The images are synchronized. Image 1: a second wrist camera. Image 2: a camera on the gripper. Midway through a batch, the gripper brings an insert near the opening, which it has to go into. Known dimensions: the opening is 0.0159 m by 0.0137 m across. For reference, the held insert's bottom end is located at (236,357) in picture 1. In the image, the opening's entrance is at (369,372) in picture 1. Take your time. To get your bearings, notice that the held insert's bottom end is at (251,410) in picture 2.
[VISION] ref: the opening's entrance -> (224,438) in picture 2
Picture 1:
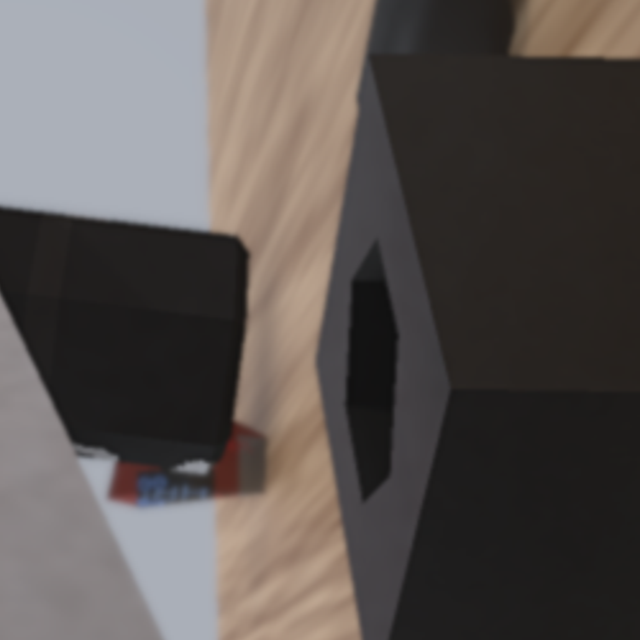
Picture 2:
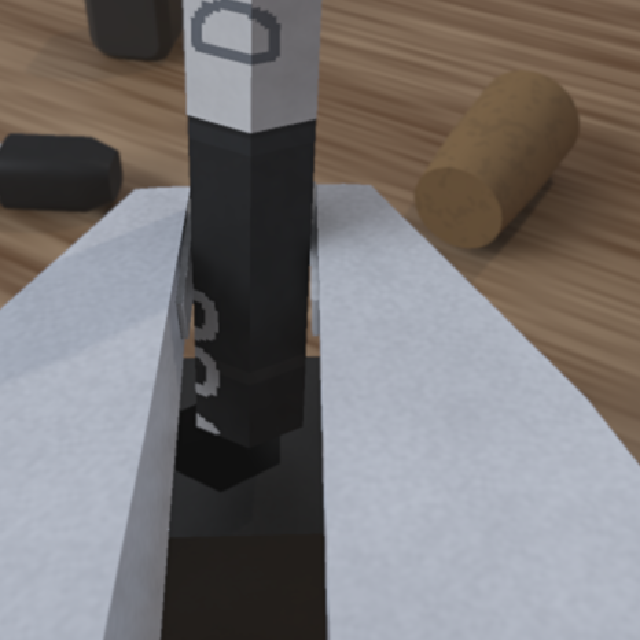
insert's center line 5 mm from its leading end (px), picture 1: (145,346)
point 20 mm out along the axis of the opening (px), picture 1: (21,366)
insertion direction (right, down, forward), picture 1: [1.00, 0.02, 0.00]
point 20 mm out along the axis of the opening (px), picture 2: (214,321)
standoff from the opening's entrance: 8.3 mm
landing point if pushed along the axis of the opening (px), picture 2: (254,456)
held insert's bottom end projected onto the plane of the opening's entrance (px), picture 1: (386,360)

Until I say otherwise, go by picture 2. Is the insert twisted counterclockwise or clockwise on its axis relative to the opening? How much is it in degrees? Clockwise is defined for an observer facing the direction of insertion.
0 deg

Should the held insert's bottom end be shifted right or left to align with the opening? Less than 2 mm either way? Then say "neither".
left

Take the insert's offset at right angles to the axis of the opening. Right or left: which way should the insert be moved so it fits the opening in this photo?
left

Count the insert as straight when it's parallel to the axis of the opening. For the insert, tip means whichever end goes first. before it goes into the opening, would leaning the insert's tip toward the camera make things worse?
yes

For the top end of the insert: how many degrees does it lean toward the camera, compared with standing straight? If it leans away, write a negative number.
-7°

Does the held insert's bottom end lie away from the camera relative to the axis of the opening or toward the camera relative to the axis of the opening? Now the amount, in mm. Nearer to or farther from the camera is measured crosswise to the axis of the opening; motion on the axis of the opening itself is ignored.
toward, 3.1 mm

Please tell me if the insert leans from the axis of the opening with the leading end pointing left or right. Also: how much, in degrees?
left, 3 deg

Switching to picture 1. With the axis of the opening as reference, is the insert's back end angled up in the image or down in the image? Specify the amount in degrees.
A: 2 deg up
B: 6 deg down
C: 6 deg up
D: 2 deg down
C

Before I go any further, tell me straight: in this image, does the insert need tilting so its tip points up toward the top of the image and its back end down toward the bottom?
Yes

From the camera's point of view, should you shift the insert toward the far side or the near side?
The far side

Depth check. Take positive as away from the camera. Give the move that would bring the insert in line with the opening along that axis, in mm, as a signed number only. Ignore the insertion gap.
+4.6
